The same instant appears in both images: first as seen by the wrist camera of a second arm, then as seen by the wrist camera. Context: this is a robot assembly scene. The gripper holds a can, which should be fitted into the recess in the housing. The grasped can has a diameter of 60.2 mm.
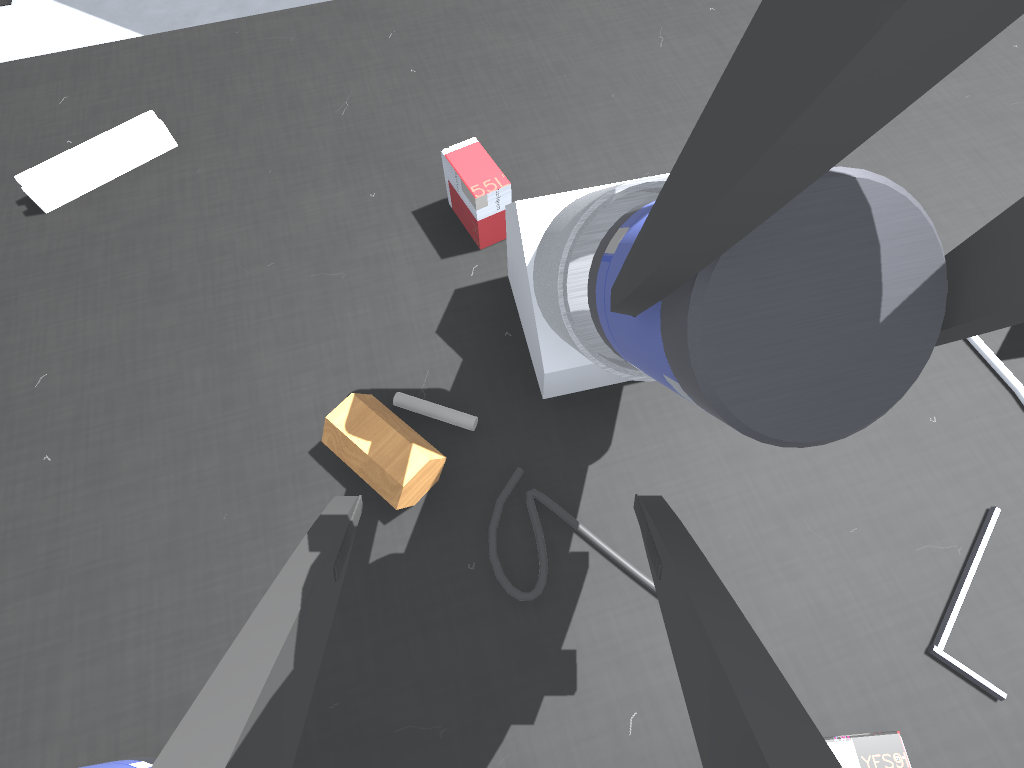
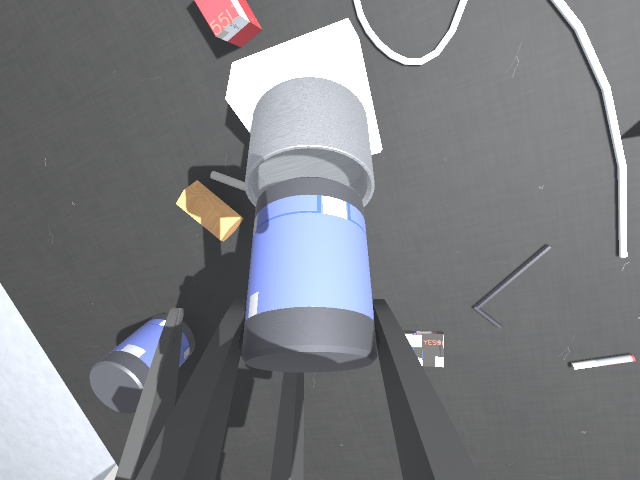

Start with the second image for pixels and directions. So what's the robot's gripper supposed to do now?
It's lined up and straight, so push it straight in.
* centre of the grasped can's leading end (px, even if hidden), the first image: (669, 286)
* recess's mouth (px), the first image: (657, 283)
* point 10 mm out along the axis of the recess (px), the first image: (667, 285)
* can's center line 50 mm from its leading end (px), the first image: (744, 300)
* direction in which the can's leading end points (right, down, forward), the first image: [-0.14, -0.25, 0.96]
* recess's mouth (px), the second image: (309, 192)
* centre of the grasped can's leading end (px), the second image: (309, 208)
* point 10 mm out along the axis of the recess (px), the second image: (309, 206)
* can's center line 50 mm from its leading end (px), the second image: (309, 292)
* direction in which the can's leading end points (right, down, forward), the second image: [-0.01, -0.87, 0.49]
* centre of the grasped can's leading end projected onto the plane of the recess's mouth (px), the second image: (309, 192)
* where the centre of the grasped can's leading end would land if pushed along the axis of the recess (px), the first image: (657, 283)
